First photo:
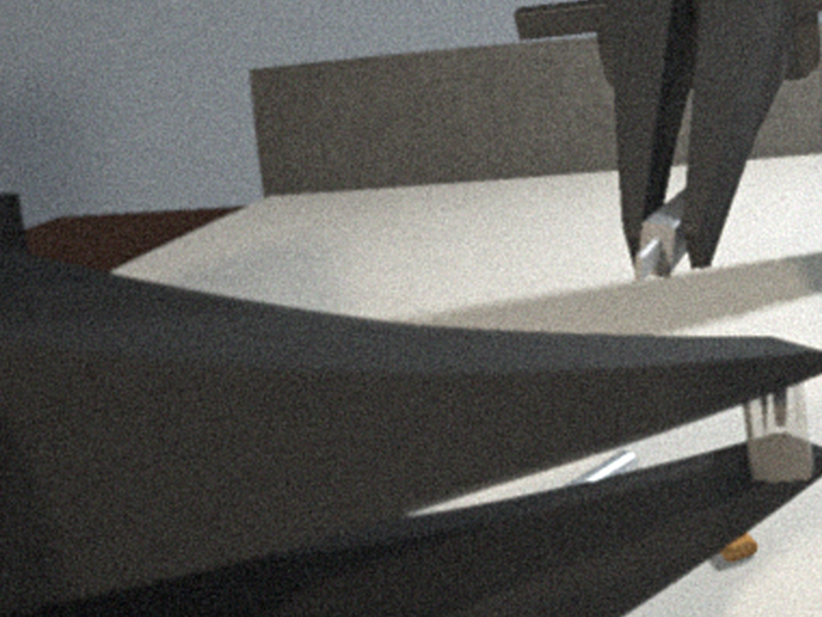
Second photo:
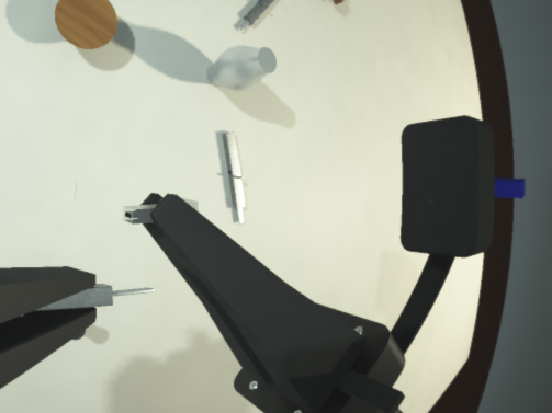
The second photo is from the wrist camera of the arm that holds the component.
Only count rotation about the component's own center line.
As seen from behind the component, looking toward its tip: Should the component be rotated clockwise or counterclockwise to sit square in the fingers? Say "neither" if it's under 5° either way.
Clockwise
